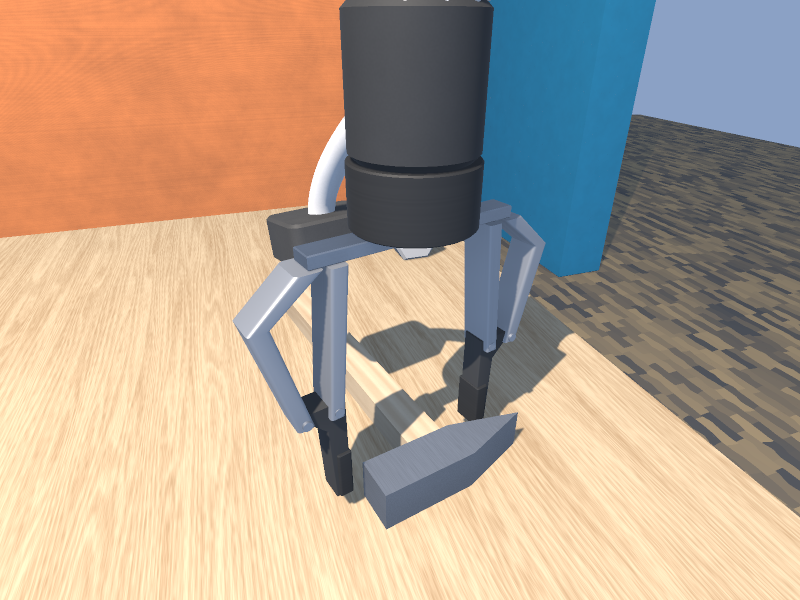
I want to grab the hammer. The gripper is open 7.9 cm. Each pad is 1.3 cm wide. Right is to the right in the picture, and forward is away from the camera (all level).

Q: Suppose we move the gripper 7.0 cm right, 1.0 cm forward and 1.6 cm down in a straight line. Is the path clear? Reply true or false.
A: false
